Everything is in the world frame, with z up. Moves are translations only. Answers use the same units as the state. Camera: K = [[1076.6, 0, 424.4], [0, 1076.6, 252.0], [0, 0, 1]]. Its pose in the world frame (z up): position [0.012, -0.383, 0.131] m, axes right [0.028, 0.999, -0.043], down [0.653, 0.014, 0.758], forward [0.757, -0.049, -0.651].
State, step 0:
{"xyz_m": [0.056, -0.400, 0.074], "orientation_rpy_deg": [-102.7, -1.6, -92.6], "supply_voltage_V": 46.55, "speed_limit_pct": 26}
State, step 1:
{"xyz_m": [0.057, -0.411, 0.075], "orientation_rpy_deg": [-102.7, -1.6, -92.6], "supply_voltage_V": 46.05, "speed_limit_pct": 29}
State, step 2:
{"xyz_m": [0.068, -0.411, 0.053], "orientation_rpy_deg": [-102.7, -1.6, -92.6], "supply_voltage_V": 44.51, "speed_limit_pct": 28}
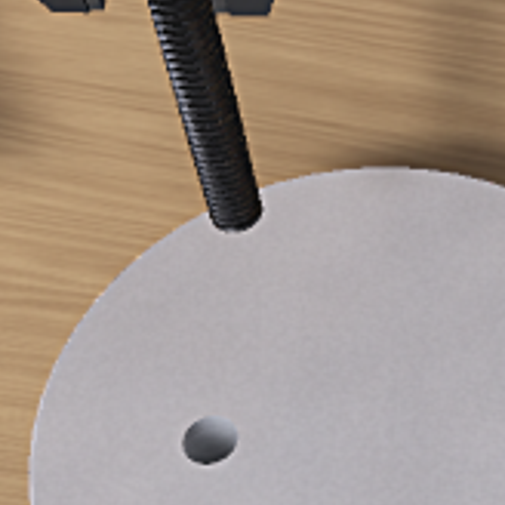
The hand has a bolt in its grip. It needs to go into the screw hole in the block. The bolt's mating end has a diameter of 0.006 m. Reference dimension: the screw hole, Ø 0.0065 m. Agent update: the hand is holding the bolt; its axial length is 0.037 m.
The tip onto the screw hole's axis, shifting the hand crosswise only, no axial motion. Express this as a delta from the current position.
[0.000, -0.004, 0.016]
